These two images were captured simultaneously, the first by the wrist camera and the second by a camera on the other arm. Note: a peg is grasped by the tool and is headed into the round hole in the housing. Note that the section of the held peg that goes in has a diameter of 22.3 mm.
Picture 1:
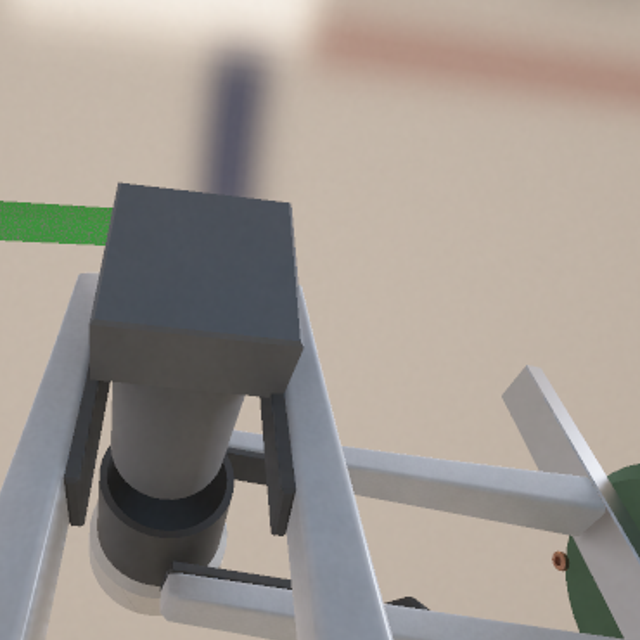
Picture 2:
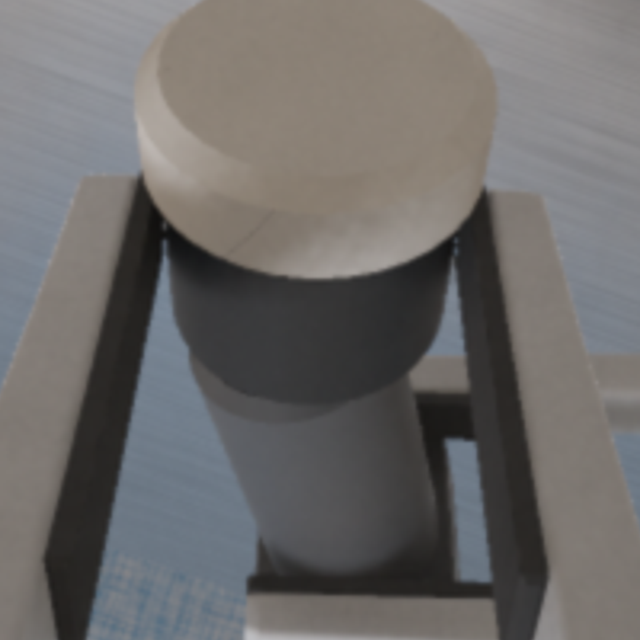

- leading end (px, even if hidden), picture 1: (167, 446)
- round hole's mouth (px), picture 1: (167, 473)
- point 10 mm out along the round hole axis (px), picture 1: (172, 442)
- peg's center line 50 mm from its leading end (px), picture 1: (197, 283)
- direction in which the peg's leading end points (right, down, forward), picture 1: [-0.11, 0.67, 0.74]
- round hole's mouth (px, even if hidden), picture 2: (308, 288)
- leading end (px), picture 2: (288, 321)
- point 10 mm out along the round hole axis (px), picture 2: (305, 349)
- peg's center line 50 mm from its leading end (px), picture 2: (360, 554)
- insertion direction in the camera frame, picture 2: [0.04, -0.73, -0.68]
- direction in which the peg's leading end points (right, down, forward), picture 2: [-0.17, -0.73, -0.66]
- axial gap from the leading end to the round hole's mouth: 0.006 m
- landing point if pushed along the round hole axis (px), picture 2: (289, 282)
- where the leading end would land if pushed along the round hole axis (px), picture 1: (164, 465)
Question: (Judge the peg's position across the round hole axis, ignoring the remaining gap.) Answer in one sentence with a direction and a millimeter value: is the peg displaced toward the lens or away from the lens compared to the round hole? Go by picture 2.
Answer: It is displaced 1 mm away from the lens.
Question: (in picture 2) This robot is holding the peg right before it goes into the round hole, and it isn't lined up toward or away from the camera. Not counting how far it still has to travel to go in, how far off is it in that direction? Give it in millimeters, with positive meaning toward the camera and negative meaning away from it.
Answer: -1 mm
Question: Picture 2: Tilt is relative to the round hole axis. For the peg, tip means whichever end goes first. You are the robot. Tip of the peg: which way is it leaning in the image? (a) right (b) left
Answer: b
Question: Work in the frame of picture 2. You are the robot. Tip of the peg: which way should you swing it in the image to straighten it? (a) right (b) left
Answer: a
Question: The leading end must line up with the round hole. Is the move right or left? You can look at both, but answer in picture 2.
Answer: right
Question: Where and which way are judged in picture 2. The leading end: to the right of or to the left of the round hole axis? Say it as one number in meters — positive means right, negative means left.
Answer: -0.002
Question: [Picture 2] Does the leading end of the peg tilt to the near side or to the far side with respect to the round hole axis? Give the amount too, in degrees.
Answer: 0°
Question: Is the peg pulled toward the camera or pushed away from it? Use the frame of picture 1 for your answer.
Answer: pushed
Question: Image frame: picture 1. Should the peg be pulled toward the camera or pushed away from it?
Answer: pulled
